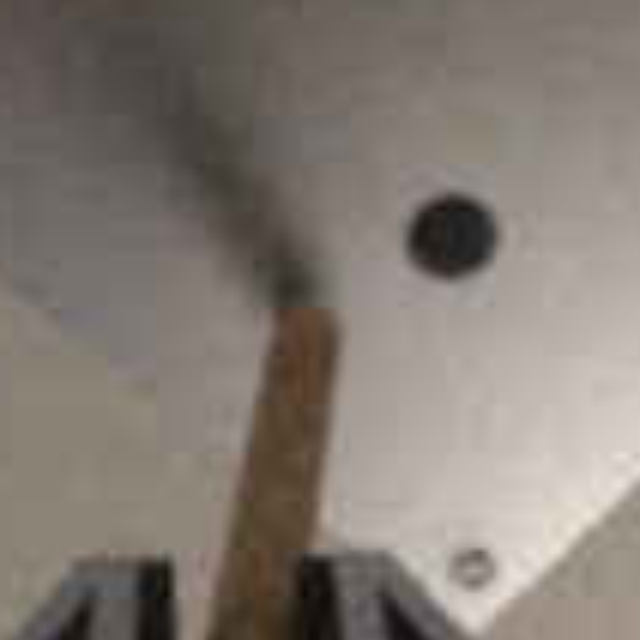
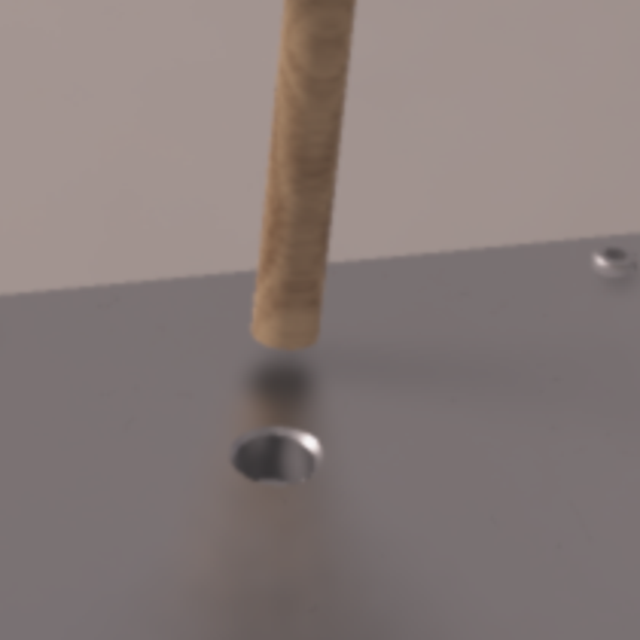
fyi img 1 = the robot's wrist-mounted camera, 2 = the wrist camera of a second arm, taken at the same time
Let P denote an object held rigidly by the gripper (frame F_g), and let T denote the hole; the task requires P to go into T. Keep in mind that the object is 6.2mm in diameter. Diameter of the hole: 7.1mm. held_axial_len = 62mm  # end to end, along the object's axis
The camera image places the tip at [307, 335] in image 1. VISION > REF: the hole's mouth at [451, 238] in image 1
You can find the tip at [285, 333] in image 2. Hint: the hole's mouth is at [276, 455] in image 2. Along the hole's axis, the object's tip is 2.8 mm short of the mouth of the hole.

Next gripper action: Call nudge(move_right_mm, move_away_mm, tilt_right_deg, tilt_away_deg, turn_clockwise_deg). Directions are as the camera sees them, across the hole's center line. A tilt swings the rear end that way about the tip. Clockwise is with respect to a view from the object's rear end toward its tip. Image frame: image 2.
nudge(0.1, -14.2, -1, -8, 0)
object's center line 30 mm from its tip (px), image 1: [270, 542]
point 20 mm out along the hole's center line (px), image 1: [480, 345]
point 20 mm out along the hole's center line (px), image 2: [291, 266]
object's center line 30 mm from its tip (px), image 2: [317, 26]
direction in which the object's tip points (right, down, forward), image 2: [-0.12, 0.89, 0.43]
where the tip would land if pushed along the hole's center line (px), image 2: [283, 358]
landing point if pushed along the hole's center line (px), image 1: [305, 320]
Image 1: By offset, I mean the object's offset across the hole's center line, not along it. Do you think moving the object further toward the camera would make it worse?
No
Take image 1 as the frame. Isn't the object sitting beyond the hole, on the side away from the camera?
Yes
